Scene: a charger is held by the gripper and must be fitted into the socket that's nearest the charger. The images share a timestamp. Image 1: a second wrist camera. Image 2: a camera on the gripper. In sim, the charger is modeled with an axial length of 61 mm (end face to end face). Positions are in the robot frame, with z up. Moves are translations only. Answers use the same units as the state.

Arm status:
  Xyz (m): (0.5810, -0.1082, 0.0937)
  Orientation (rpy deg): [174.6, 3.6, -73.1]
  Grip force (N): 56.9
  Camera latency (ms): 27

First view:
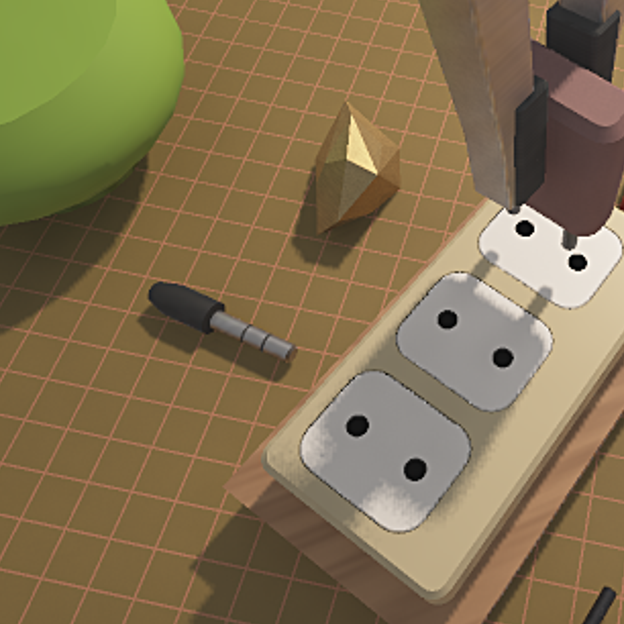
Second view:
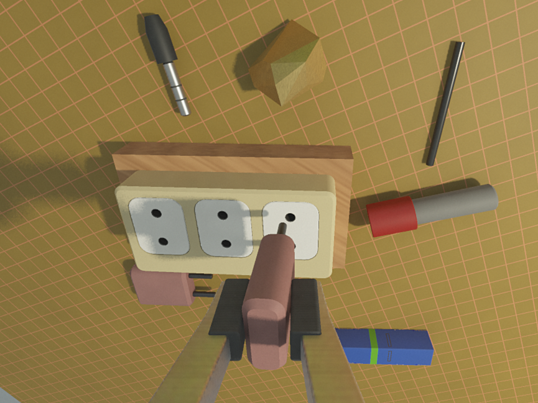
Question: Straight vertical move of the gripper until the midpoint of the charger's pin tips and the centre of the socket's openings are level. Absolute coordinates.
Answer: (0.5810, -0.1082, 0.0820)
